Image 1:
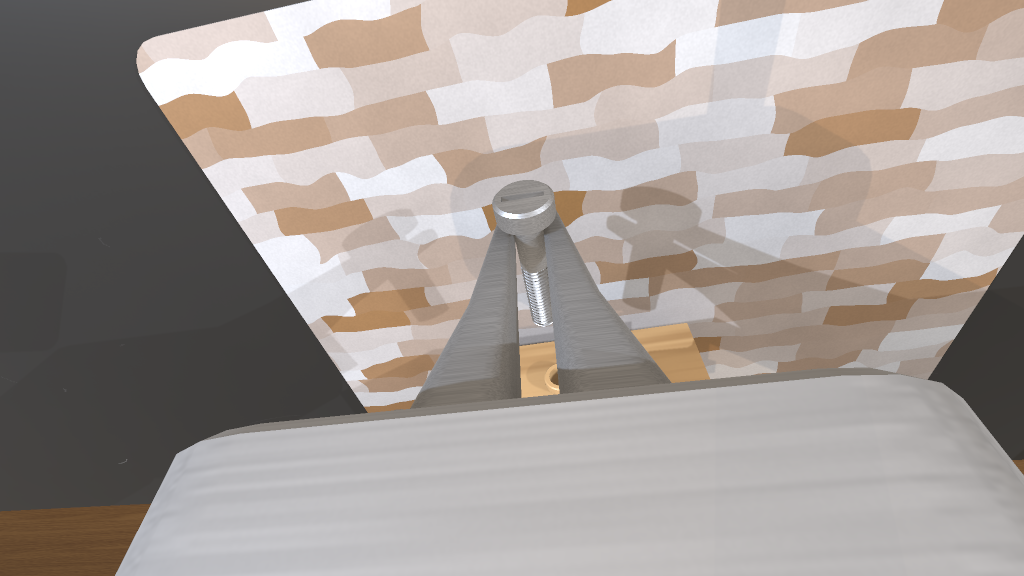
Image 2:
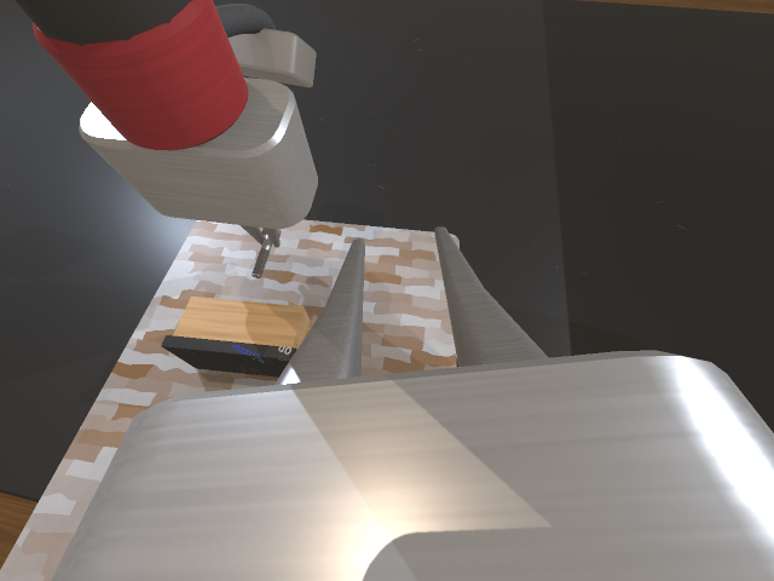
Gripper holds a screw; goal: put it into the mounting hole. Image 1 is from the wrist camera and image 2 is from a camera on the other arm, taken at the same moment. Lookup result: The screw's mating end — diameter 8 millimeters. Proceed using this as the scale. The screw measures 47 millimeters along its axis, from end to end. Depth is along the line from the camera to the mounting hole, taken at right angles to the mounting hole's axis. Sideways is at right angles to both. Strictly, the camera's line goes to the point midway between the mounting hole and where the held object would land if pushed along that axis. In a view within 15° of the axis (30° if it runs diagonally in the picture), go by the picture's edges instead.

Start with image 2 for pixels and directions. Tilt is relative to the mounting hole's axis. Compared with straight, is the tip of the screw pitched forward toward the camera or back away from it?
The tip is pitched back away from the camera.

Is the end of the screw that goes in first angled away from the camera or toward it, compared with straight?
away

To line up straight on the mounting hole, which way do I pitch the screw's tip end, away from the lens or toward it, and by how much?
Toward the lens, 6.9°

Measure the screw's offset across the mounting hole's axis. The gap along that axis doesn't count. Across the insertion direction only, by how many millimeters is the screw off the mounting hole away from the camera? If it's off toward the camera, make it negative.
+2.2 mm

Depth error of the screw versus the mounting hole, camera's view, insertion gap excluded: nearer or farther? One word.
farther

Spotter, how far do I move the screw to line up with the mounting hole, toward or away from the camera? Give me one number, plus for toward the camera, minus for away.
+2.2 mm
